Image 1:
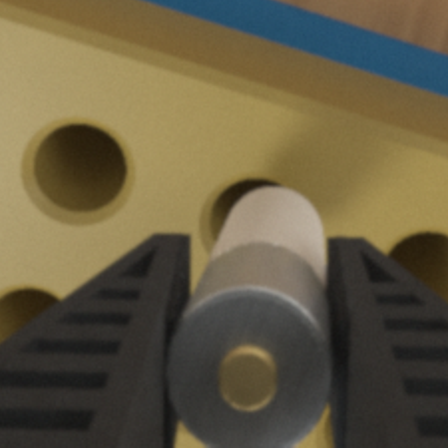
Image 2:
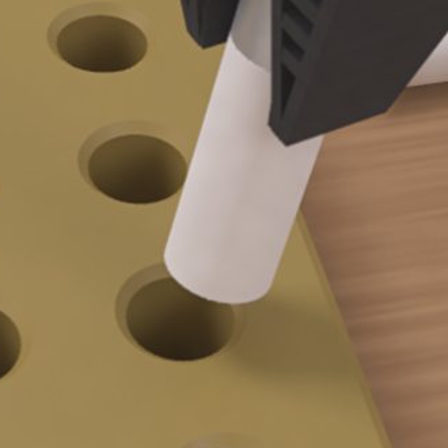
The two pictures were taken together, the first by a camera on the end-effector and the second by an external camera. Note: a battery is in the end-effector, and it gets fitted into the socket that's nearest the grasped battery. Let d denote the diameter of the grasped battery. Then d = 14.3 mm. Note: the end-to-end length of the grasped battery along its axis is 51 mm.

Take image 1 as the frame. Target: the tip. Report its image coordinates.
[273, 236]
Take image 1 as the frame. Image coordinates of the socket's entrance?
[255, 226]
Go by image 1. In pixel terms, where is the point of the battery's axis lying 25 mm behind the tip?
[264, 287]
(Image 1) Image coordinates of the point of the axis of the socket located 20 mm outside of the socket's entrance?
[253, 294]
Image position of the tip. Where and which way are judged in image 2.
[217, 268]
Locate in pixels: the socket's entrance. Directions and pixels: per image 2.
[181, 310]
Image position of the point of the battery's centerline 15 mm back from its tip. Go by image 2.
[247, 176]
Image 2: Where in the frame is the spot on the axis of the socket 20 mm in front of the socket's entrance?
[191, 206]
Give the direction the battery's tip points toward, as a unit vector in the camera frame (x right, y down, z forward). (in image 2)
[-0.21, 0.81, 0.56]
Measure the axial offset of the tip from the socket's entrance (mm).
9.6
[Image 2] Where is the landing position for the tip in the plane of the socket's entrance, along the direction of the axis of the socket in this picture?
[211, 316]
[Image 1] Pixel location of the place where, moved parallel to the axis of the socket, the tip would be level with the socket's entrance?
[273, 207]
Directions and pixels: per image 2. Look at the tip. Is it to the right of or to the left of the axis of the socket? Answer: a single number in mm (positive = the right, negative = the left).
4.1
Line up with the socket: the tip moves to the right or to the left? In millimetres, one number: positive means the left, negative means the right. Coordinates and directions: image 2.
4.1
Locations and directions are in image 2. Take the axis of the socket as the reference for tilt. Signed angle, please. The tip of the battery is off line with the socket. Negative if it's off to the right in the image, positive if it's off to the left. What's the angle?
9°
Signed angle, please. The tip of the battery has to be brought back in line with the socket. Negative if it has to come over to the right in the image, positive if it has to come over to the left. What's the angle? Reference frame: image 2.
-9°
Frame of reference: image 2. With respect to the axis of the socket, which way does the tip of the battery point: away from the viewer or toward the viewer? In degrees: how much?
10° toward
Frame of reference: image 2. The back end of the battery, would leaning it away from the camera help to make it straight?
No
